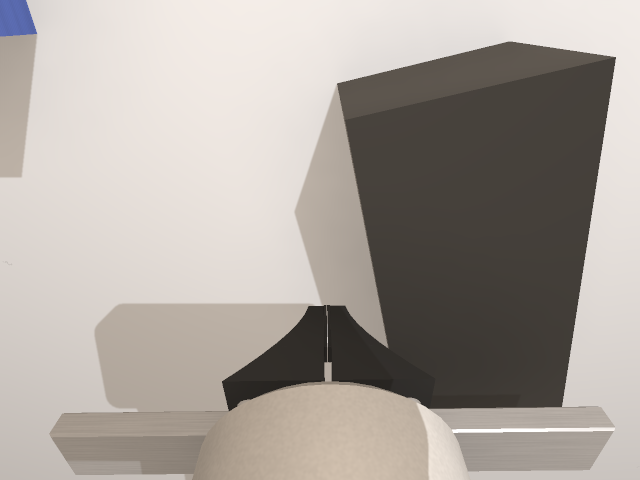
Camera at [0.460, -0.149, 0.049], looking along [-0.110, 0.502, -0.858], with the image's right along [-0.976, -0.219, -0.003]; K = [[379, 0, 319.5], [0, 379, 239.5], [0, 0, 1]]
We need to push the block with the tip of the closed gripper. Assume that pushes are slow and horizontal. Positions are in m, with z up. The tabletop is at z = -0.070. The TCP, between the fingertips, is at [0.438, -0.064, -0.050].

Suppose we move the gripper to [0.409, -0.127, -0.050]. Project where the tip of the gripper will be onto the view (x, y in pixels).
[489, 156]

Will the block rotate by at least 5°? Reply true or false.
true

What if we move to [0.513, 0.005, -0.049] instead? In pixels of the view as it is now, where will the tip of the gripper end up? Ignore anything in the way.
[111, 407]

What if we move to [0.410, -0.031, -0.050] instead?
[377, 387]

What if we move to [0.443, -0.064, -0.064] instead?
[313, 283]

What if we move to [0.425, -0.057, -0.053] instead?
[357, 326]

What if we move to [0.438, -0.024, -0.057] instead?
[304, 371]
